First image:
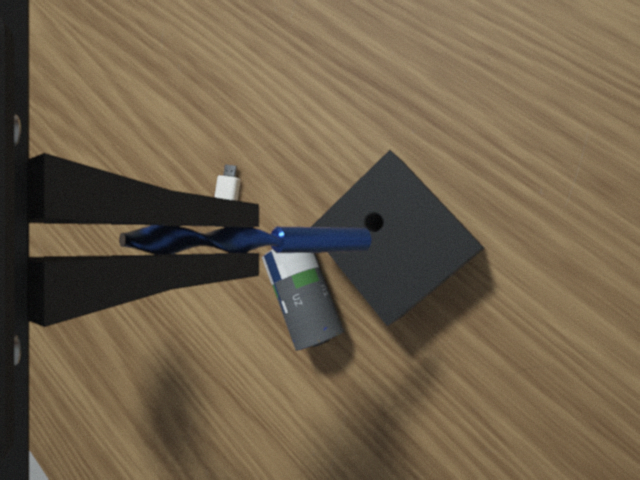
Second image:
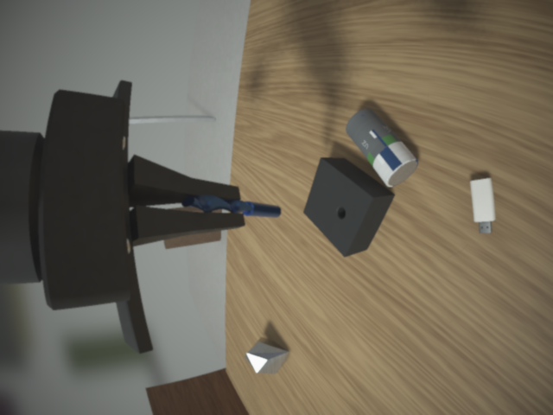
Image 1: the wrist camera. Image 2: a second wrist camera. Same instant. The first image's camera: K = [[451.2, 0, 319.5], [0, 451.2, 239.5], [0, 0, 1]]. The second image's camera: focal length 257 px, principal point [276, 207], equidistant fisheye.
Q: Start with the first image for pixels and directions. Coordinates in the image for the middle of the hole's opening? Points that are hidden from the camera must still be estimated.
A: [373, 222]
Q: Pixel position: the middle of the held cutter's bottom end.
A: [365, 239]
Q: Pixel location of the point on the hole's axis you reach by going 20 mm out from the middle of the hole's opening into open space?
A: [360, 219]
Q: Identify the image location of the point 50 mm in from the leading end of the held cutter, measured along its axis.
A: [226, 239]
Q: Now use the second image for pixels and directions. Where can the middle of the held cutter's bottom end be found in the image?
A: [276, 211]
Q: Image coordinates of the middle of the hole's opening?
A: [341, 212]
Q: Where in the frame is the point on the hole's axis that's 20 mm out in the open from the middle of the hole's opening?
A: [319, 216]
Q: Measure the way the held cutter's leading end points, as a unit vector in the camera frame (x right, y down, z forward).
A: [0.46, 0.06, 0.89]
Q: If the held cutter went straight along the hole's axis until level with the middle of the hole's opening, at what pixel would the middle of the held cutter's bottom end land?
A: [329, 204]
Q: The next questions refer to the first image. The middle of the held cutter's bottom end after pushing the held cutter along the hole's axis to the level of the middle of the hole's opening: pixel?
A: [396, 242]
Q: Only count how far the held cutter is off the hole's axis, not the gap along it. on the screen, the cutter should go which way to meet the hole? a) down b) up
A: b
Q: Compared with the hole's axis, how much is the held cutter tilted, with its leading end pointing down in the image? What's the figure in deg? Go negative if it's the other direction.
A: -1
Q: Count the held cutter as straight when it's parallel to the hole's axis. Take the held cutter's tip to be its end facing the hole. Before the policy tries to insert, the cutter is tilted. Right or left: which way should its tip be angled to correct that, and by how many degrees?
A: Left, 34 degrees
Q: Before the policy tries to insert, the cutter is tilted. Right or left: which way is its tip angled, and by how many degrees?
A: Right, 34 degrees
